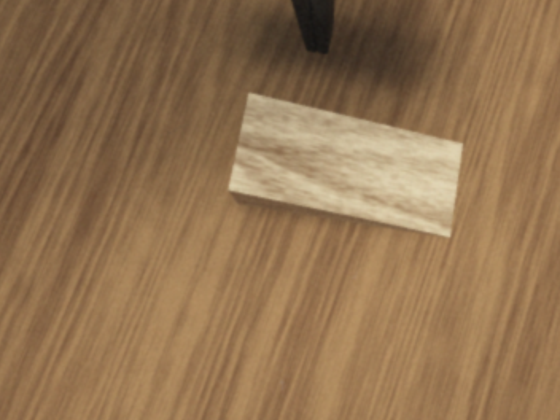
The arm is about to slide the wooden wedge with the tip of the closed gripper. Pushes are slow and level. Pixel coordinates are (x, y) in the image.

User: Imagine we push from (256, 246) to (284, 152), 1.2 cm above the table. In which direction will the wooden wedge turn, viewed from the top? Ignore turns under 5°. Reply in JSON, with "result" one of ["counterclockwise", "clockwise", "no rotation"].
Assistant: {"result": "clockwise"}
